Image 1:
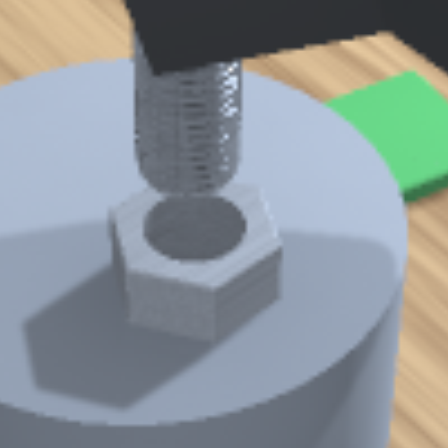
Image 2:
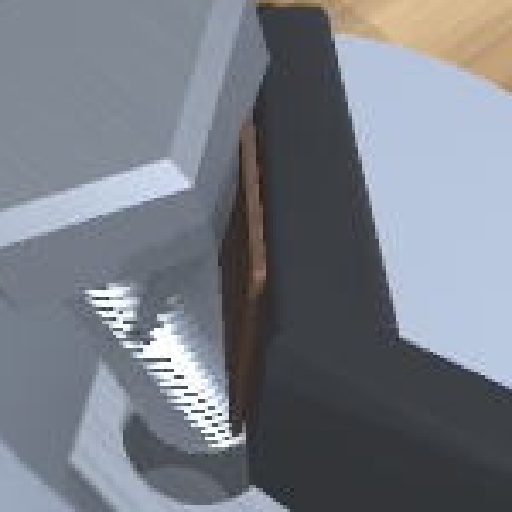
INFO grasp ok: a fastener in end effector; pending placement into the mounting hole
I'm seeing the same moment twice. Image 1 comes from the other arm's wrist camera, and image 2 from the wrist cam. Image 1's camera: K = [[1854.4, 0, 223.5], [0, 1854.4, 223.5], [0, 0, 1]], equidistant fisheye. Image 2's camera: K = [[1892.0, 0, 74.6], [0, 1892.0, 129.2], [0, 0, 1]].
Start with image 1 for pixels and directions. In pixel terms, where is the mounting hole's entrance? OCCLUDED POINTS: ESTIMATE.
(194, 226)
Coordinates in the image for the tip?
(187, 159)
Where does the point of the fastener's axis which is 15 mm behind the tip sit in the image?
(187, 99)
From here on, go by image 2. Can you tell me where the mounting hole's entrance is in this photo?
(199, 428)
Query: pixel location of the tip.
(209, 377)
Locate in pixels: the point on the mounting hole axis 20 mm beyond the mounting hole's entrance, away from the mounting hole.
(214, 365)
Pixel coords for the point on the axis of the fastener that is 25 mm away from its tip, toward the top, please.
(164, 291)
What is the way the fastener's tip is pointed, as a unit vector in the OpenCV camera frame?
[0.22, 0.42, 0.88]
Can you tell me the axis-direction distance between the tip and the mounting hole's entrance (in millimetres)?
13.8 mm
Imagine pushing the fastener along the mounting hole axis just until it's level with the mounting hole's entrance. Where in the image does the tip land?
(199, 420)
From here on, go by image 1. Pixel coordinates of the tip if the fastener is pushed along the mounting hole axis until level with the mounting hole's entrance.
(188, 226)
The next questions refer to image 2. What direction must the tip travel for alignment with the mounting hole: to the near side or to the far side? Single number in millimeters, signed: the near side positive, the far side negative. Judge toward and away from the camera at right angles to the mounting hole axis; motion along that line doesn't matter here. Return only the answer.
0.9
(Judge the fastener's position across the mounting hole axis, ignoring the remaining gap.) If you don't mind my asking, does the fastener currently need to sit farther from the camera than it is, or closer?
closer
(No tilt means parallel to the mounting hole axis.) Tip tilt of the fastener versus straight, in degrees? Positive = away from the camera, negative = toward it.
+5°
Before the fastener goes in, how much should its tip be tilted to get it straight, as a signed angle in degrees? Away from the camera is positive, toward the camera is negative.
-5°
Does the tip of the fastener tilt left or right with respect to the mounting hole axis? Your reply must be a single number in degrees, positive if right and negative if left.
13
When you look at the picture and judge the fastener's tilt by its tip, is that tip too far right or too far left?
The tip is too far right.
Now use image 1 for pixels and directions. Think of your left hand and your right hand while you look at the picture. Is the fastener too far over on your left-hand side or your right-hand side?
It's too far over on the left-hand side.
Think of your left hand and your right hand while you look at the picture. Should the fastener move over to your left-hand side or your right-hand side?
It should move over to the right-hand side.
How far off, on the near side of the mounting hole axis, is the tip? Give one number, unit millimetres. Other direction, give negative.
-0.1
